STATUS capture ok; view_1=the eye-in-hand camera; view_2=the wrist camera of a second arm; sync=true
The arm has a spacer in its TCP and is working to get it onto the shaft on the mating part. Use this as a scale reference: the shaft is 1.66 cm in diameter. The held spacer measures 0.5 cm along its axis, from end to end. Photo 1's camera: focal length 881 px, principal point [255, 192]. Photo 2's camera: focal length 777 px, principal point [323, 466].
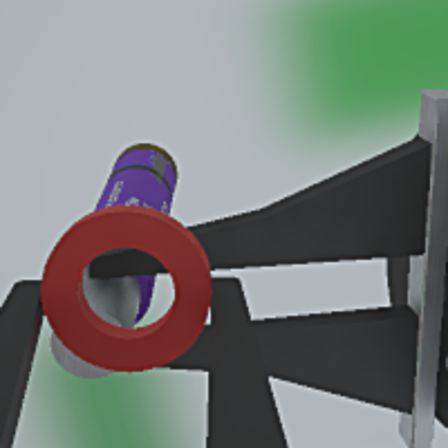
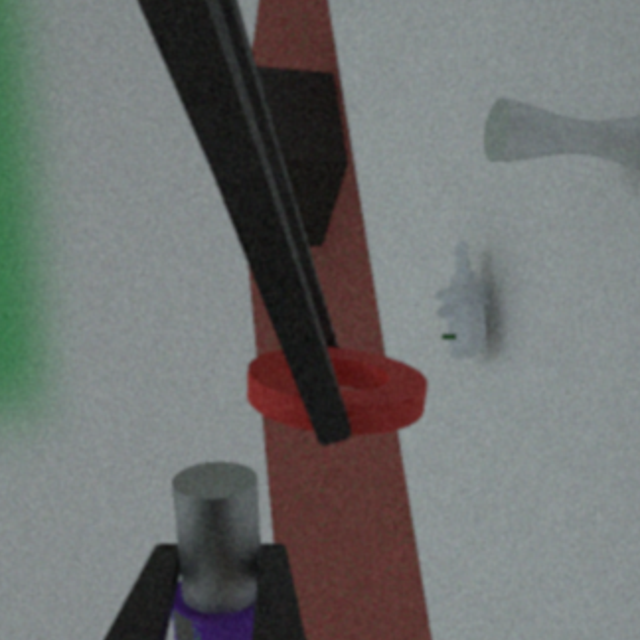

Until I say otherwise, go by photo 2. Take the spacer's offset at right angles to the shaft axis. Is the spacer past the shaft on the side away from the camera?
No

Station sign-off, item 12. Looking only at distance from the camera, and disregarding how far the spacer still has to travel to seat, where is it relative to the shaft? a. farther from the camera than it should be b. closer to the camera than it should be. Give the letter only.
b

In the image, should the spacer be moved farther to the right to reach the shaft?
No

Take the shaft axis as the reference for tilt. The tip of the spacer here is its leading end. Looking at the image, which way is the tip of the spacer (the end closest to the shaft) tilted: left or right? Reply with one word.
left

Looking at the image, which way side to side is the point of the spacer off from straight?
Left

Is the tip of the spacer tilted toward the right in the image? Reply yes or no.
no
